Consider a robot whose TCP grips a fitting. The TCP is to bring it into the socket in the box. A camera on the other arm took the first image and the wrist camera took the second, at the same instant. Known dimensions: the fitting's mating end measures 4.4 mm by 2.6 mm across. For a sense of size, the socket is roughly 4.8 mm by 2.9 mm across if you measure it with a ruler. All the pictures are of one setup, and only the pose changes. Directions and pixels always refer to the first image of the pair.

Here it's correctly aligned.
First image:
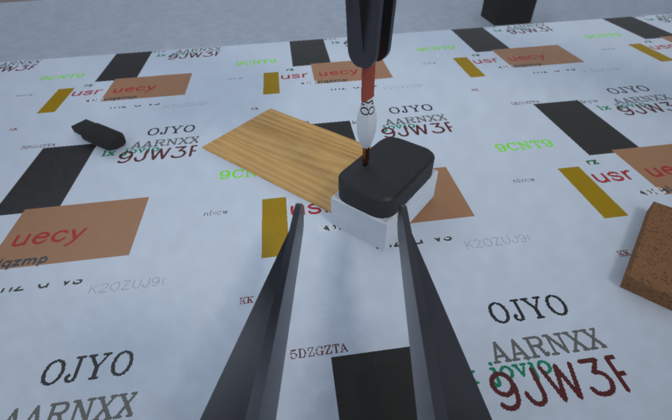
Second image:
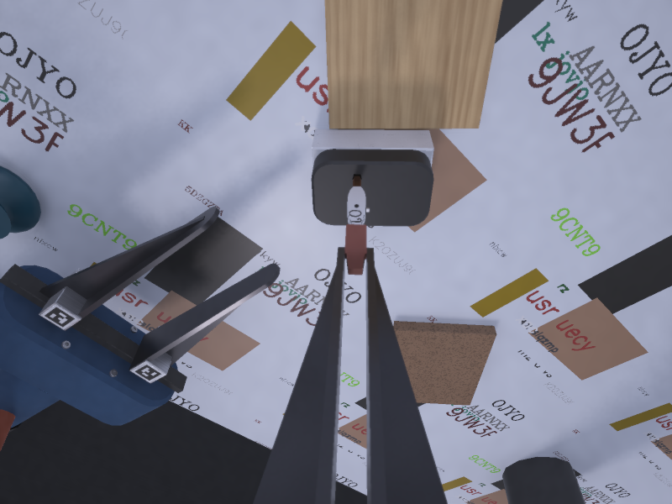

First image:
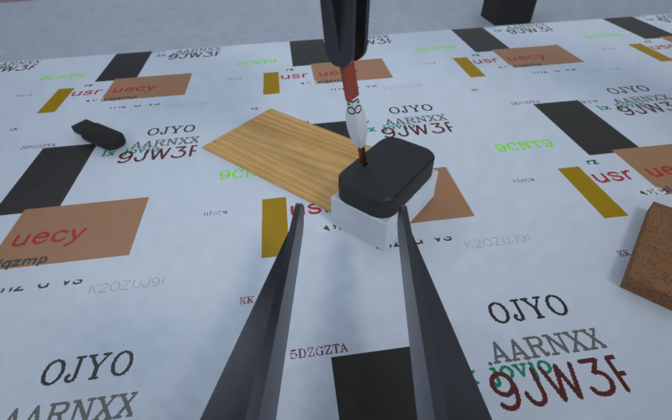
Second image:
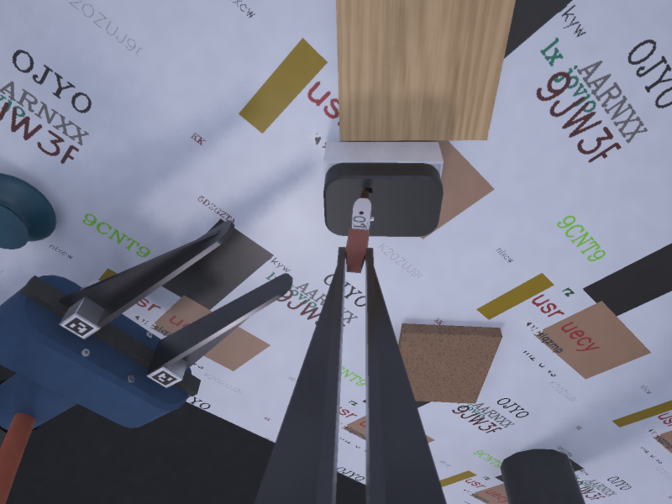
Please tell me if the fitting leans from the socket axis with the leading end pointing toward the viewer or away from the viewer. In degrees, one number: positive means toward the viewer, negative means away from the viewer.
+2
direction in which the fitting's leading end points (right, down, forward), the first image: [0.19, 0.75, 0.63]
